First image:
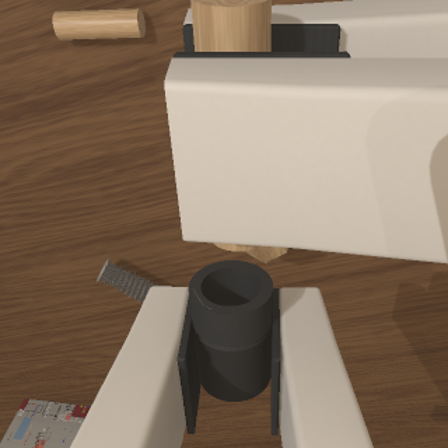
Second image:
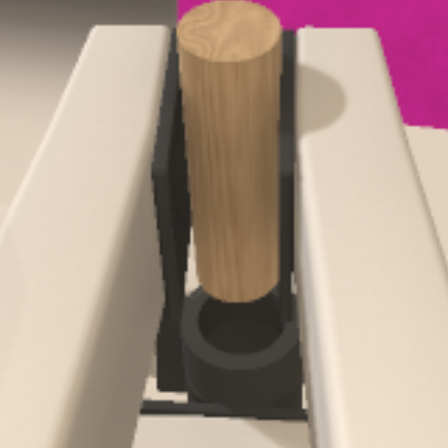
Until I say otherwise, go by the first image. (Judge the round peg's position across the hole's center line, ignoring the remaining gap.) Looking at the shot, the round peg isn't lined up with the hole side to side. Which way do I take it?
Left
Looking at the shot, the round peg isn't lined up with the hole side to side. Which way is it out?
Right
